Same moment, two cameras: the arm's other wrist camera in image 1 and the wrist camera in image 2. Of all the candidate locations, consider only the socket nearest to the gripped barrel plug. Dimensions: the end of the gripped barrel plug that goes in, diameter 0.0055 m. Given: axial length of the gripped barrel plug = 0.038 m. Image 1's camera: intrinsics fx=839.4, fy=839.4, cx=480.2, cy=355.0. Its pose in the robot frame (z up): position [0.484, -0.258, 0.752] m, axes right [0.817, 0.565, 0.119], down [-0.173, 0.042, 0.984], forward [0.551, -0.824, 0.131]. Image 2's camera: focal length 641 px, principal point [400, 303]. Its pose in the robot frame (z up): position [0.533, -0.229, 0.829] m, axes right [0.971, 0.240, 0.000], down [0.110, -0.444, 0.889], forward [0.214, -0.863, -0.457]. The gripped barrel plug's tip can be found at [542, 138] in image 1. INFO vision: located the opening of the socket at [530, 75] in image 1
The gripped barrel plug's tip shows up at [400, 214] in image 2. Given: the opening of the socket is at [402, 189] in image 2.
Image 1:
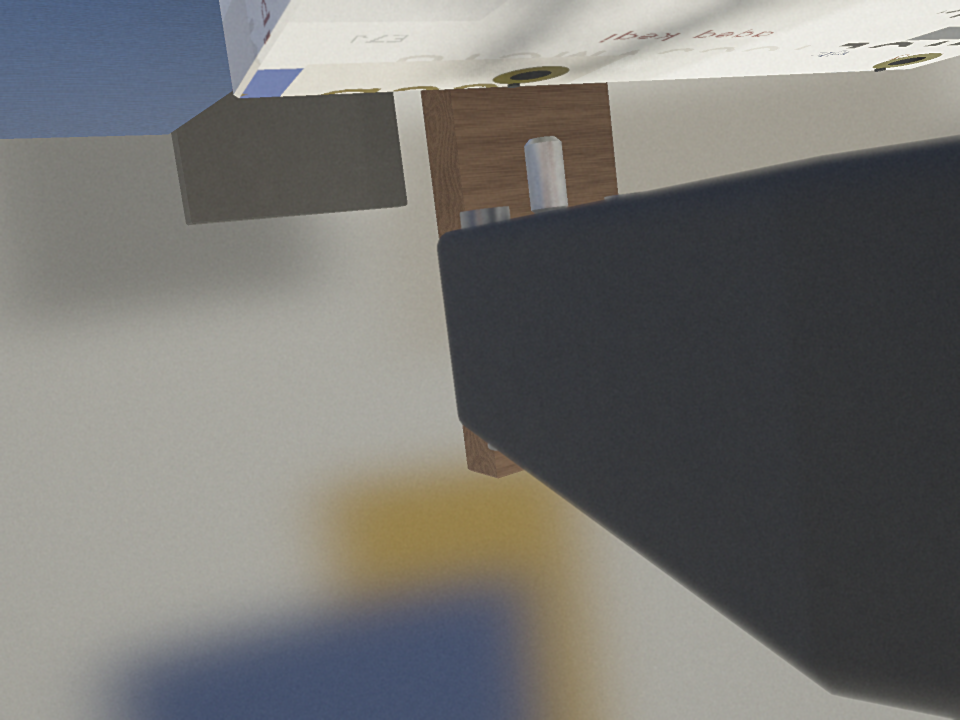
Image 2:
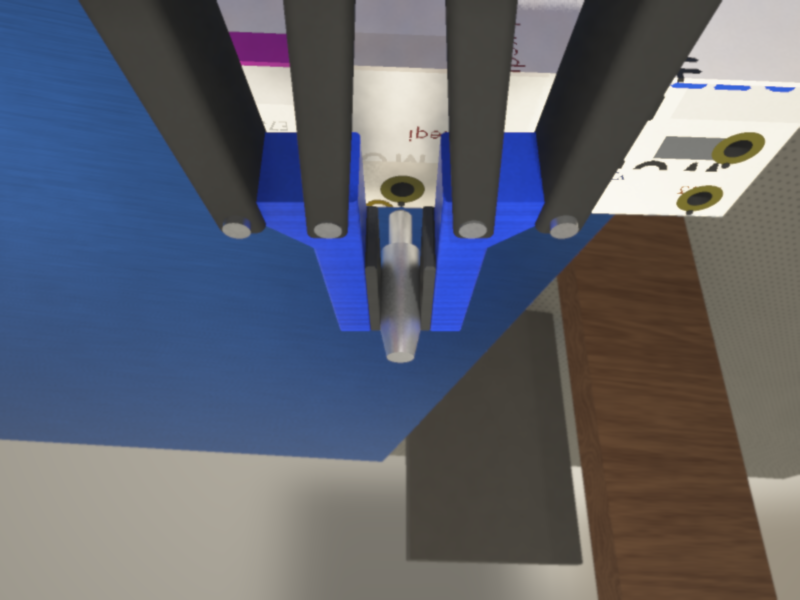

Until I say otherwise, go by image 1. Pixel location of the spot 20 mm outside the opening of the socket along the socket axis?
[545, 210]

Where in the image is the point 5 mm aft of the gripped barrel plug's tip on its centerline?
[545, 172]

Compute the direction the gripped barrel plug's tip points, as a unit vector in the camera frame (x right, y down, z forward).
[-0.12, -0.98, -0.13]

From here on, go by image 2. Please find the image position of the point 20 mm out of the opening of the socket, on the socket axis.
[402, 256]

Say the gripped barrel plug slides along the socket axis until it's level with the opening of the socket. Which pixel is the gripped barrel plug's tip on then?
[400, 183]

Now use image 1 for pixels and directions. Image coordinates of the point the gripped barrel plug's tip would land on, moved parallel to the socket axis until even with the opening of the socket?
[534, 71]

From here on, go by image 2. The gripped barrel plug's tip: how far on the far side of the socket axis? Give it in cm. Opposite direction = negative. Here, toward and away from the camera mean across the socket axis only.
-0.3

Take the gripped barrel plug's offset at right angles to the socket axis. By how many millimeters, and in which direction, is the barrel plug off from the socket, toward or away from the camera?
3 mm toward the camera

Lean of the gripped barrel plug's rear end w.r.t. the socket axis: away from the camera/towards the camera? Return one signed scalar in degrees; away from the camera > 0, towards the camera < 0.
0

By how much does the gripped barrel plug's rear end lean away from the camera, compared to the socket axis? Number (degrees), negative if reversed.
0
